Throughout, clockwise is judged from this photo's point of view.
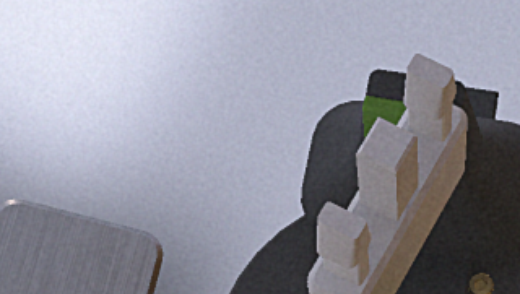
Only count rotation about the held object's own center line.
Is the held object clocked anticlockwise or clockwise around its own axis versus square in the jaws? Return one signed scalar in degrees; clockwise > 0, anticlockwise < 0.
19
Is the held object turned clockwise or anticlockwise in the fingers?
Clockwise
